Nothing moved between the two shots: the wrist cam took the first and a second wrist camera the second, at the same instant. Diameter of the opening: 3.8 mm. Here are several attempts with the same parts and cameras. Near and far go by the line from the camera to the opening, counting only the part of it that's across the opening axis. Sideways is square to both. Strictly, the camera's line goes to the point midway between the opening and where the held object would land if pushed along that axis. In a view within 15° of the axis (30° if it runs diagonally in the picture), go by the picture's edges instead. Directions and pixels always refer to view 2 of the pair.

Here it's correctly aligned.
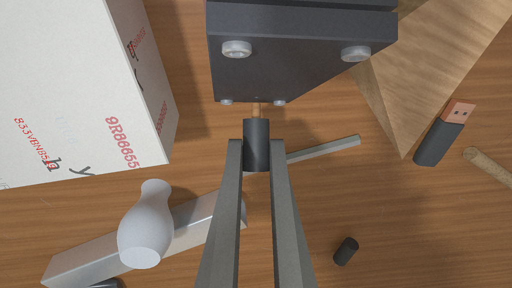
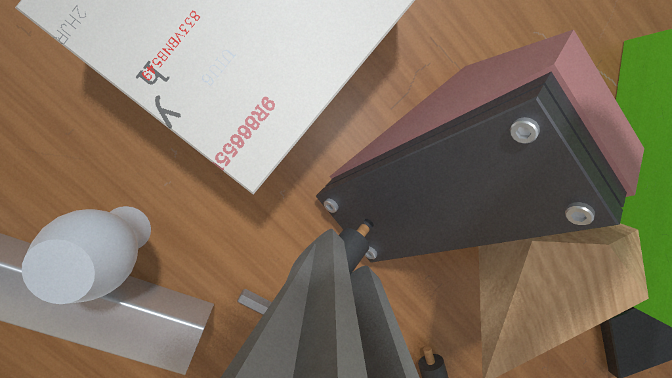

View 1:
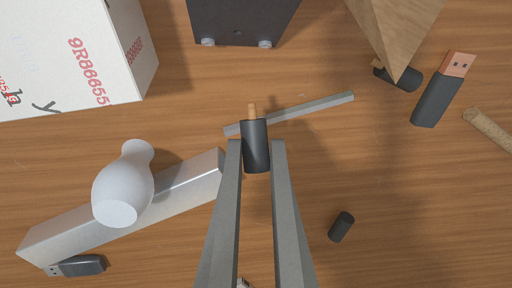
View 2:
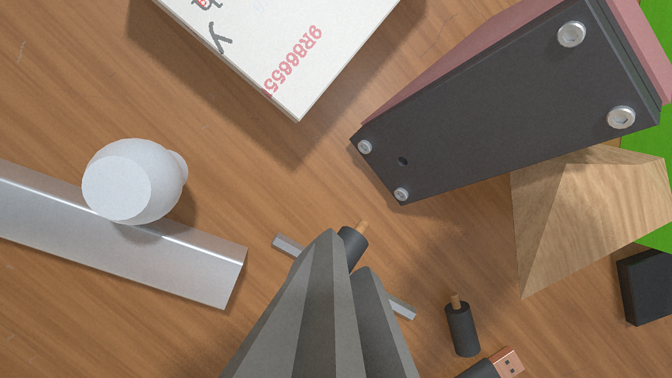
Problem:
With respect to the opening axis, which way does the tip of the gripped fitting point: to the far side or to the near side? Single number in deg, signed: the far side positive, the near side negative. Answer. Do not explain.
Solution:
-10
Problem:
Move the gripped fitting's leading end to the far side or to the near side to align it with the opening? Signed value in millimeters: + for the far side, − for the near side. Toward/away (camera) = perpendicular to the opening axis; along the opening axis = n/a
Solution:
-8
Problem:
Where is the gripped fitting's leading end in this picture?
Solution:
(364, 222)
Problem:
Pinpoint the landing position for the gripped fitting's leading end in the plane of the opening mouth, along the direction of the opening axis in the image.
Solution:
(399, 178)

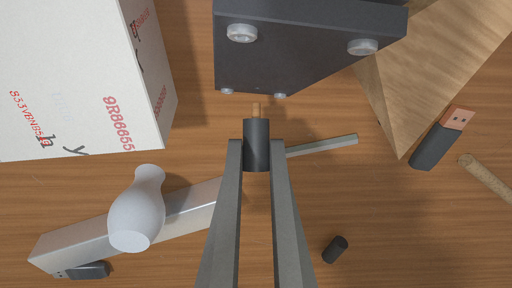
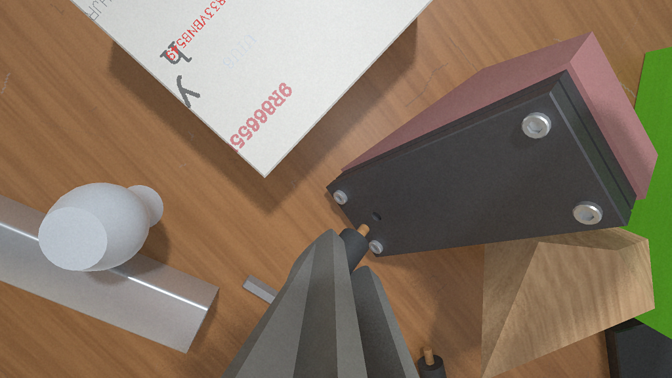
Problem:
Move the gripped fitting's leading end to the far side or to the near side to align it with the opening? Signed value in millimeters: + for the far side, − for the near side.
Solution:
-1
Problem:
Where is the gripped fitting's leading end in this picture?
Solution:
(365, 227)
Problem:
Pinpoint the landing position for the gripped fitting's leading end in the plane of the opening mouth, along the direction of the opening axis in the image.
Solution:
(374, 217)
